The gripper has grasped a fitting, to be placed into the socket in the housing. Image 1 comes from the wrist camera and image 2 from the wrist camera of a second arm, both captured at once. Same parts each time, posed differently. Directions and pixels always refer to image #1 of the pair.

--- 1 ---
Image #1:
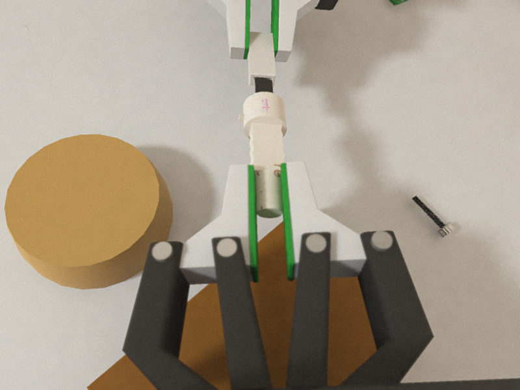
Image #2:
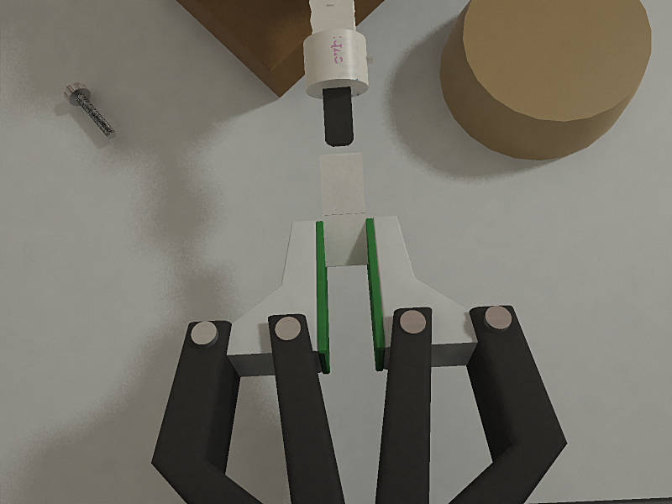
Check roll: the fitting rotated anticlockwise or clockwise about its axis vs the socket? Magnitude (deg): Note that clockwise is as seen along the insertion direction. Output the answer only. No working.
4° clockwise
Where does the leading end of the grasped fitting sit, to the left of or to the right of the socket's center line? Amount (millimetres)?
0.2 mm right
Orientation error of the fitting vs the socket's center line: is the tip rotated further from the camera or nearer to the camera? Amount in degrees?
0°
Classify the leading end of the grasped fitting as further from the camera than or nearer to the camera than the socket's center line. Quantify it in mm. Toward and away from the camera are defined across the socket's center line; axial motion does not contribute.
1.5 mm nearer
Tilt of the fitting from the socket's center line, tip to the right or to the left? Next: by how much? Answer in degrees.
0°
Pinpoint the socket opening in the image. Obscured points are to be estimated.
[262, 80]

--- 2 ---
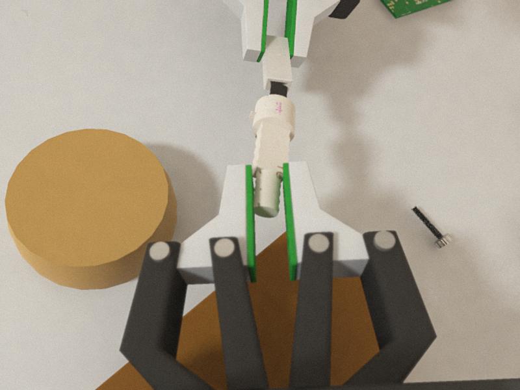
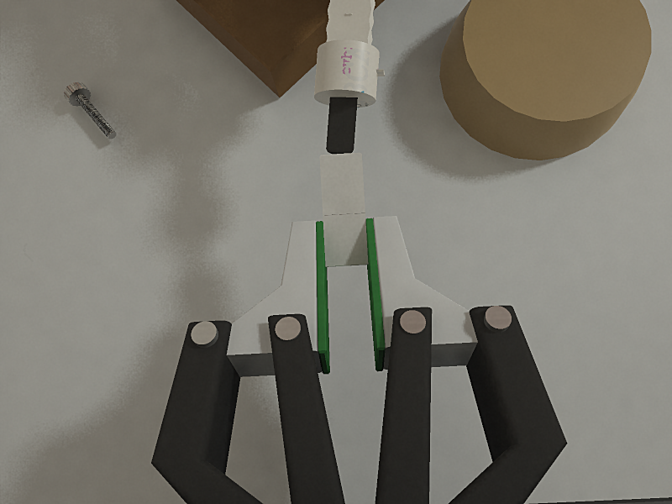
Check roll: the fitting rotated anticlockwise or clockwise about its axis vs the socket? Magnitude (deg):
9° clockwise
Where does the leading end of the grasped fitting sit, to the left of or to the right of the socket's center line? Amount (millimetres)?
0.0 mm
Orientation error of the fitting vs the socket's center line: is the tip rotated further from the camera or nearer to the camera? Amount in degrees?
3° further
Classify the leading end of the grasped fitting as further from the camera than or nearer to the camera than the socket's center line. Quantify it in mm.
0.0 mm
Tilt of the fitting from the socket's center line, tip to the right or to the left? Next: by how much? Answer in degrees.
7° right
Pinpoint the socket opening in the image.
[278, 85]

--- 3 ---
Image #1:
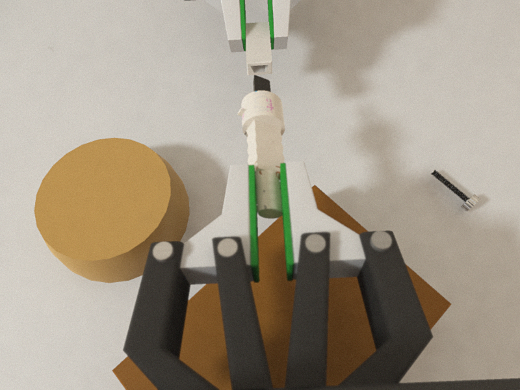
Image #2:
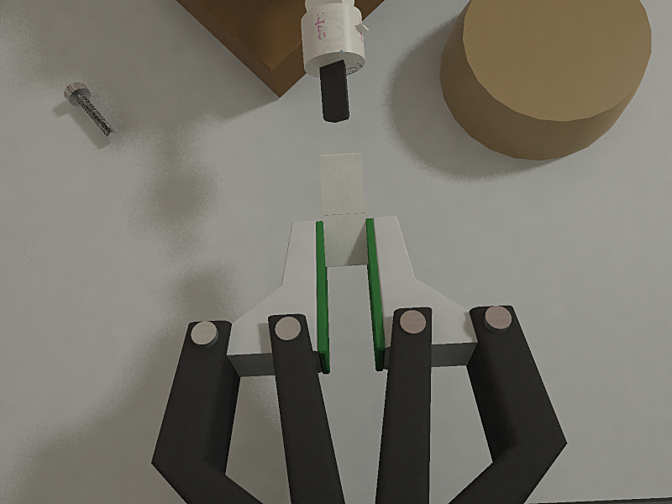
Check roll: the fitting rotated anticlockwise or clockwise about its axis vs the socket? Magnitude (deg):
30° clockwise
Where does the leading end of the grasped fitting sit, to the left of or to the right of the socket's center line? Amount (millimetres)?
0.0 mm
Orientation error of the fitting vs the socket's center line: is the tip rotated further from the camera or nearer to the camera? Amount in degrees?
2° nearer
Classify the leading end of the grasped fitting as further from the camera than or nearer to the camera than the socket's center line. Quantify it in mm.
1.5 mm nearer
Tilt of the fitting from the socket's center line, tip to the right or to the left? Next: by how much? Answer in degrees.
1° left
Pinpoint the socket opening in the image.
[259, 68]

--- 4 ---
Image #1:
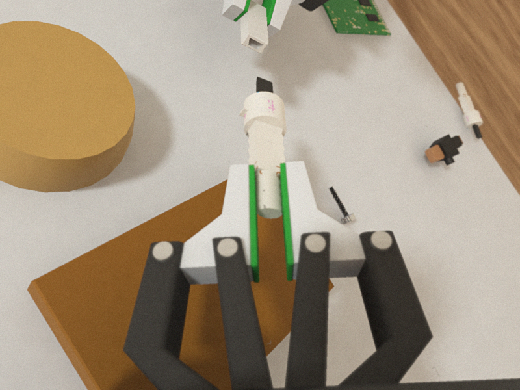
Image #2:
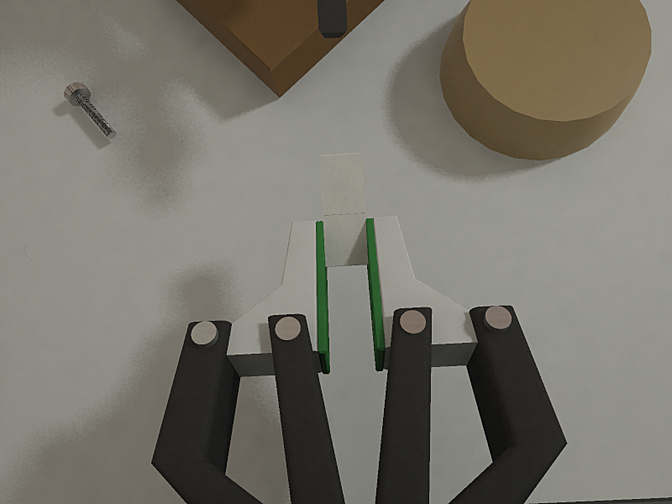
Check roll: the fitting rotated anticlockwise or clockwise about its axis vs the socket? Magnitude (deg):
5° anticlockwise
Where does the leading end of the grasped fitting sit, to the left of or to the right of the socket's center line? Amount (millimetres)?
2.3 mm right
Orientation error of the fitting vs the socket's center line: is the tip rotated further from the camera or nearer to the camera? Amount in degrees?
0°
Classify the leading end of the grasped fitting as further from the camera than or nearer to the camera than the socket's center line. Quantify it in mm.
3.0 mm nearer
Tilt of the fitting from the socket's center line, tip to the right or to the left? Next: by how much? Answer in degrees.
0°
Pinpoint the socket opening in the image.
[254, 44]
